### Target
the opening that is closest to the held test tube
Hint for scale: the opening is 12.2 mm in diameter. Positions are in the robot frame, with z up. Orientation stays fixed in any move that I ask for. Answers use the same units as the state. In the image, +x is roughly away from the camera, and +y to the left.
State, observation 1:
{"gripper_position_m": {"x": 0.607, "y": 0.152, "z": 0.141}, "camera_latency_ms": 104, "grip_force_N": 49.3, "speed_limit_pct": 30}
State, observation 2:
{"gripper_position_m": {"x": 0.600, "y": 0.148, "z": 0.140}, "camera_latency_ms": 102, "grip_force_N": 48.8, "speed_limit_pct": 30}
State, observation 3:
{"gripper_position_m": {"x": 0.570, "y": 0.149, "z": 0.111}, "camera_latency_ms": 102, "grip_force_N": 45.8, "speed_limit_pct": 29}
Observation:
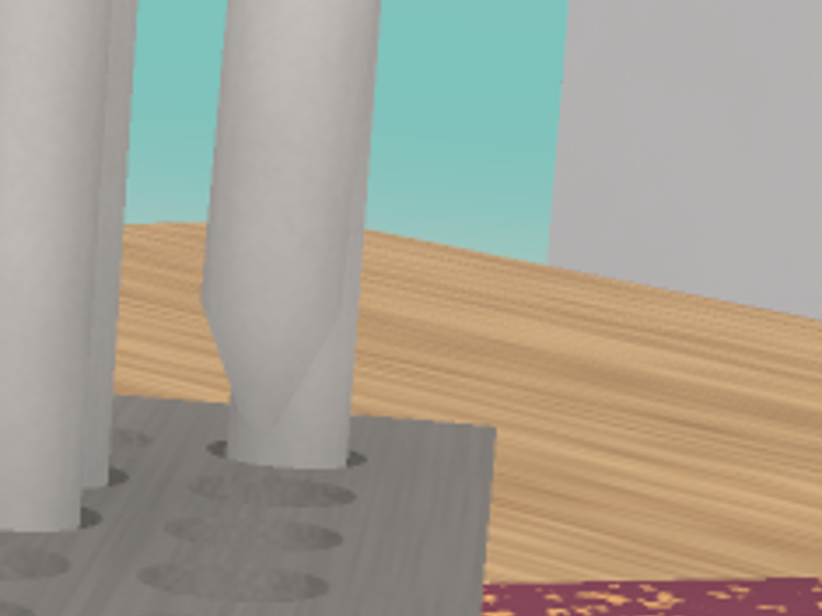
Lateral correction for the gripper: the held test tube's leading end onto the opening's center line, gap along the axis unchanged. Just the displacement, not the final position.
{"x": 0.003, "y": 0.000, "z": 0.000}

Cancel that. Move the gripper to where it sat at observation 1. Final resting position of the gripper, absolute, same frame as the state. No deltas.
{"x": 0.607, "y": 0.152, "z": 0.141}

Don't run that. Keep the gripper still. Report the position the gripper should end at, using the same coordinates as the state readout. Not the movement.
{"x": 0.570, "y": 0.149, "z": 0.111}
